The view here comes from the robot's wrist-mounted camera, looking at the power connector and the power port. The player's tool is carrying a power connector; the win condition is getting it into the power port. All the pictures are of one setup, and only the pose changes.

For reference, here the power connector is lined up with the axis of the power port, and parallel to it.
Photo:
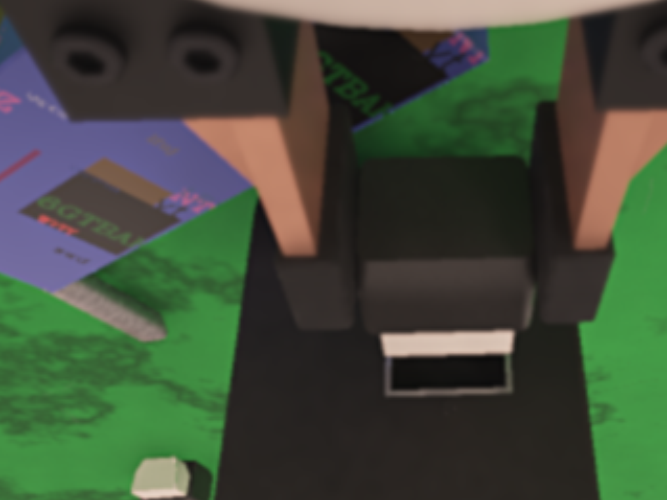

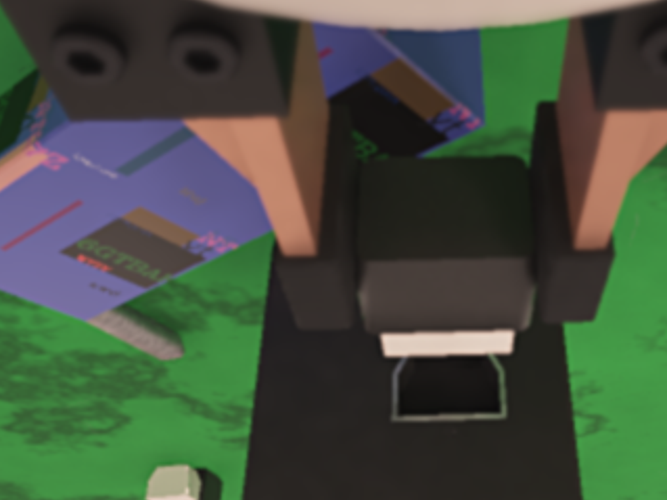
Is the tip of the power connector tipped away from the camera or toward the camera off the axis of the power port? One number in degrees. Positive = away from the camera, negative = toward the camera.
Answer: 0.0
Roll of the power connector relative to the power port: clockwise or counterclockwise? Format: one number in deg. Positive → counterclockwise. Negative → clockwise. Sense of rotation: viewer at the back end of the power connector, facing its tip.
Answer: 0.0
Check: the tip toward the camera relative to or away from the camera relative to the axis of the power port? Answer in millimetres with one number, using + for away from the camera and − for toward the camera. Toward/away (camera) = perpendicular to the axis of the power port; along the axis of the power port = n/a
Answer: -1.7
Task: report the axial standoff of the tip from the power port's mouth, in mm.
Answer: 29.7 mm

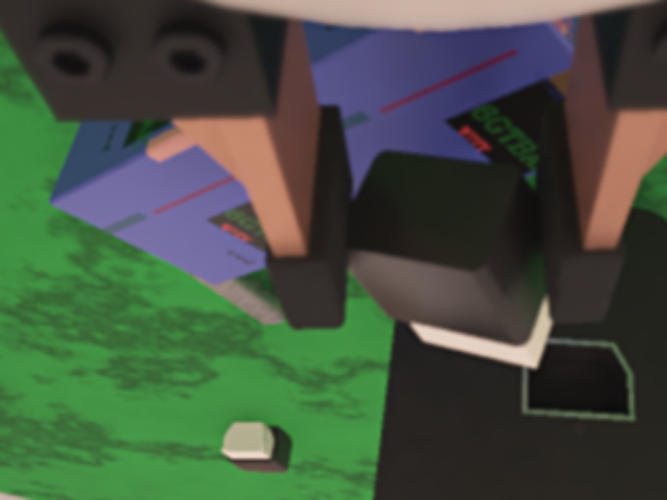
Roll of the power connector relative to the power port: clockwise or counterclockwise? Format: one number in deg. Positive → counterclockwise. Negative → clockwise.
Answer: -17.3
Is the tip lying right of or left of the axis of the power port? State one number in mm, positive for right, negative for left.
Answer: -15.6
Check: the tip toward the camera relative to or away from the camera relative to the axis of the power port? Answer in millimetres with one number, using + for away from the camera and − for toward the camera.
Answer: -6.6
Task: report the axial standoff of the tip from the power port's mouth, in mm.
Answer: 32.7 mm

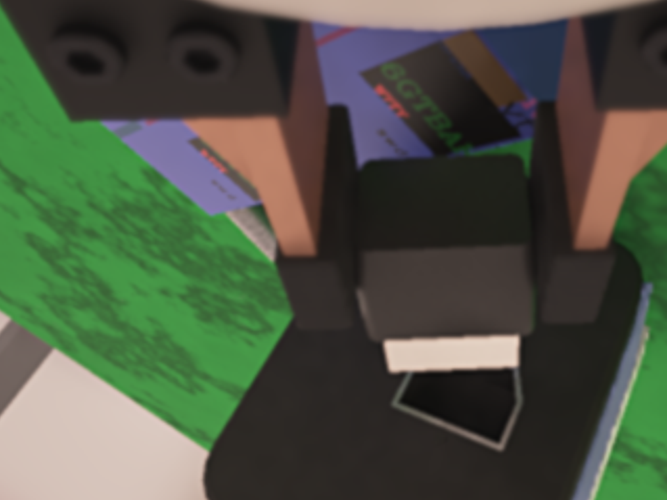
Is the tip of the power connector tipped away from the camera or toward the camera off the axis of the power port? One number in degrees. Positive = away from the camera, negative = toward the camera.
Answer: -4.6
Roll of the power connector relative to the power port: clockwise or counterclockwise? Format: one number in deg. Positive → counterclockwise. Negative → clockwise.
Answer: 25.8
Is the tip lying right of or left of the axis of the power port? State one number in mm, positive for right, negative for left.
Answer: 0.0
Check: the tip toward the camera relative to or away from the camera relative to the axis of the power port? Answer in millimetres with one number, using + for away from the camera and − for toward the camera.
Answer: 0.0
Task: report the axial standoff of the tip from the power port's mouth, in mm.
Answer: 21.0 mm

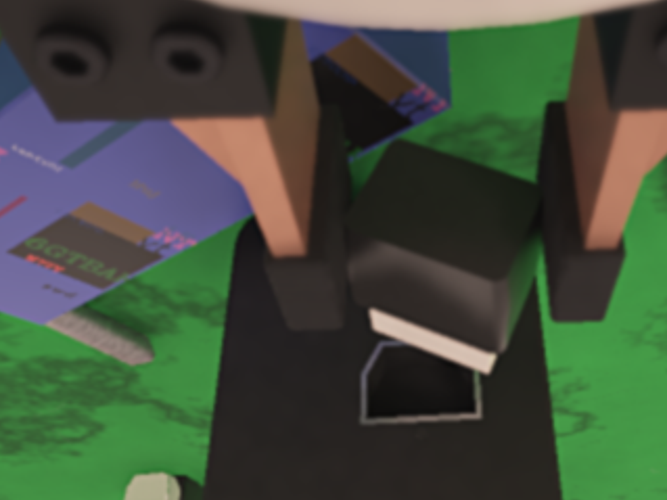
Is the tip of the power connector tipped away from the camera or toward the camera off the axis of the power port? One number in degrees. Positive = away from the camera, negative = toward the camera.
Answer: 0.0
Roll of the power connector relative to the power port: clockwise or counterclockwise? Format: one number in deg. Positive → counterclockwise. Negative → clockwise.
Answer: -25.3
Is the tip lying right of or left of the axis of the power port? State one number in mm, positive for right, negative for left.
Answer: 4.8
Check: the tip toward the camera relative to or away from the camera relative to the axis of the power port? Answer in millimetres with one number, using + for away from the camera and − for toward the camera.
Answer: 0.8
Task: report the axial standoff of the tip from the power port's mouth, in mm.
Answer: 22.3 mm

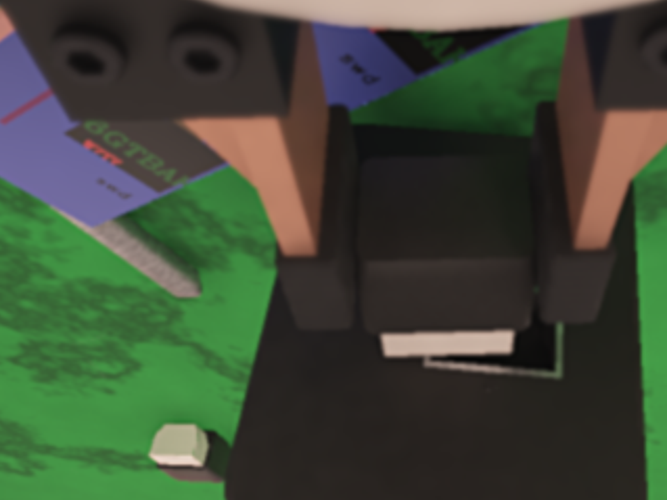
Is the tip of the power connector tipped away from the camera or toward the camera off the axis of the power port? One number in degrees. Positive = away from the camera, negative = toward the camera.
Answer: 0.9
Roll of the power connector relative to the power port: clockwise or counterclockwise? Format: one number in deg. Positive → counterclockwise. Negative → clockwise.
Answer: 6.7
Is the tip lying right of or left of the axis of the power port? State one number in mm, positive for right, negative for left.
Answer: -7.3
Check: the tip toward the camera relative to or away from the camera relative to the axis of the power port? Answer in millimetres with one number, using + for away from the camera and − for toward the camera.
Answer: 0.6
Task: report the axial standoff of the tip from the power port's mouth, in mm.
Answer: 1.5 mm

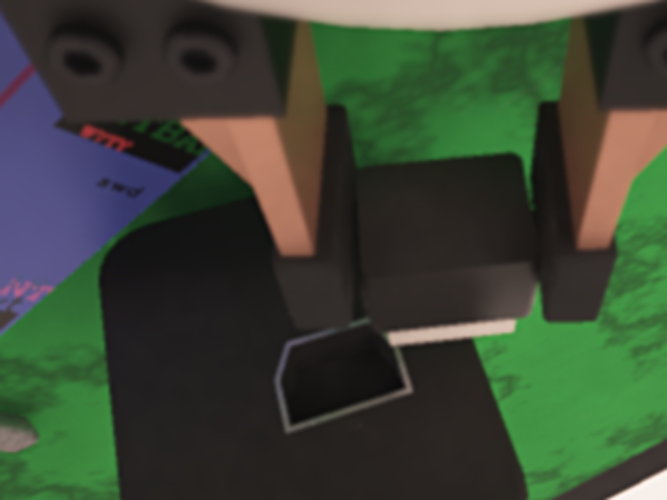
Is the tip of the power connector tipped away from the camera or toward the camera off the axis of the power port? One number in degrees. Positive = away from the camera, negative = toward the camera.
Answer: 6.9
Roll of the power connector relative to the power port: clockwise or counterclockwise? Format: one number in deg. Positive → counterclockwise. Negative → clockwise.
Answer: -12.5
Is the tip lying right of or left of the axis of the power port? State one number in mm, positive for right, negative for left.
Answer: 18.2
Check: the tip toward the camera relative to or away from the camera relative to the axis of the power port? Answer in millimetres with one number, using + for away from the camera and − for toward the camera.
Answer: 3.0
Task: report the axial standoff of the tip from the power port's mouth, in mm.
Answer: 12.2 mm

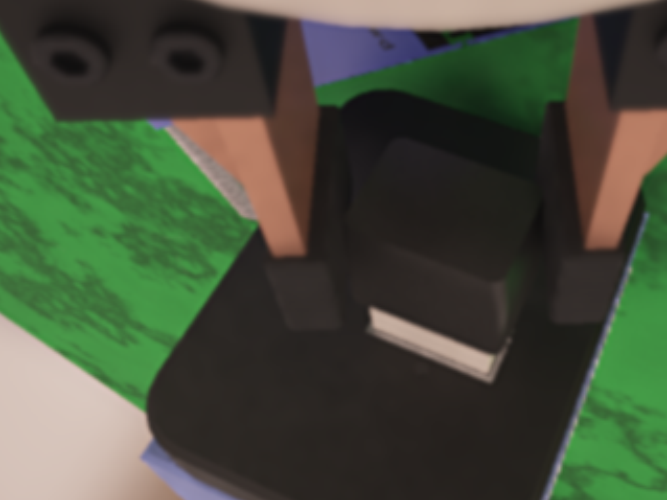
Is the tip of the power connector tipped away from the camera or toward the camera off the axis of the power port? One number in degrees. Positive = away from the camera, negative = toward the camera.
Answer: 0.0
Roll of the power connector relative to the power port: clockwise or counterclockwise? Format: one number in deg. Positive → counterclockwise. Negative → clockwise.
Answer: 0.0
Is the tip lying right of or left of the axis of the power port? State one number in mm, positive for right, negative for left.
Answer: -0.1
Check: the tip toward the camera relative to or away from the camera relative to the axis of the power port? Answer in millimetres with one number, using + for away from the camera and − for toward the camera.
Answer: -0.1
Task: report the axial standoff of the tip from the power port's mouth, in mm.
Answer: 0.2 mm
